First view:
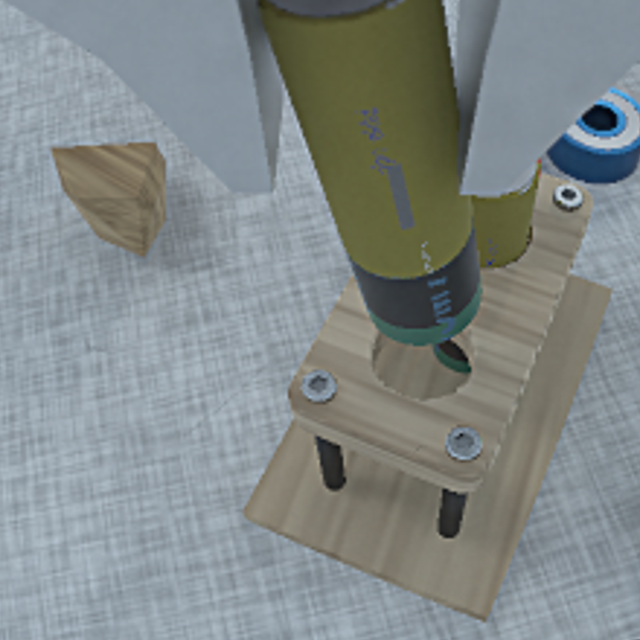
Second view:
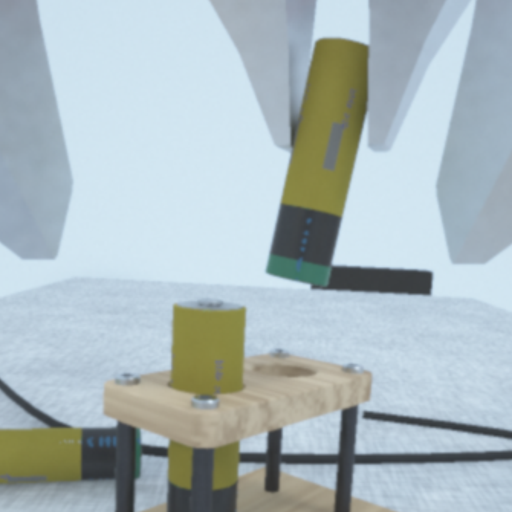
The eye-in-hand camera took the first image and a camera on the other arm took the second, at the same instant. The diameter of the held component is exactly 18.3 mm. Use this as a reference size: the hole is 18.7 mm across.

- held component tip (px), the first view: (423, 294)
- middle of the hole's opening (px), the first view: (423, 352)
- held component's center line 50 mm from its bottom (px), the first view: (367, 65)
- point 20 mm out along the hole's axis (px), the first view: (427, 290)
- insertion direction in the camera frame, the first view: [0.02, 0.56, 0.83]
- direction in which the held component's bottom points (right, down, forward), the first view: [0.16, 0.50, 0.85]
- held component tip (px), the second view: (295, 280)
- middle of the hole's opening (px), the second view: (284, 369)
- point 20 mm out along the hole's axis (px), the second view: (288, 300)
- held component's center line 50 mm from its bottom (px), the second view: (335, 103)
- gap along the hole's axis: 25.5 mm
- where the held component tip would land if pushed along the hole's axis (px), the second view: (290, 366)
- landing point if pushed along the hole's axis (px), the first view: (419, 373)
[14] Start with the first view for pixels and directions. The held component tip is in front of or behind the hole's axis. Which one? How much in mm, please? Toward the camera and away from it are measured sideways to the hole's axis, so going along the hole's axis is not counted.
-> in front, 4.4 mm
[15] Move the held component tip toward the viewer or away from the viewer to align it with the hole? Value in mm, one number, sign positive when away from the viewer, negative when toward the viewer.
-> 4.4
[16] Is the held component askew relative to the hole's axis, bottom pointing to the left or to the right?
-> right
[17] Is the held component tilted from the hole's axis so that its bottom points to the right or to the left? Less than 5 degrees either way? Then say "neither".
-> right
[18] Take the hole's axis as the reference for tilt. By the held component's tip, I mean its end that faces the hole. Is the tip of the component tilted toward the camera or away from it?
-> away
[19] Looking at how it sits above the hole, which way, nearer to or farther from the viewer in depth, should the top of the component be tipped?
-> Away from the viewer
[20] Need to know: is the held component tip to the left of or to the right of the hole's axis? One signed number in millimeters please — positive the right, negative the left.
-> -0.5
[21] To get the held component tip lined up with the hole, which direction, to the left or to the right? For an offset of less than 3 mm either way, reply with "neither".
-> neither
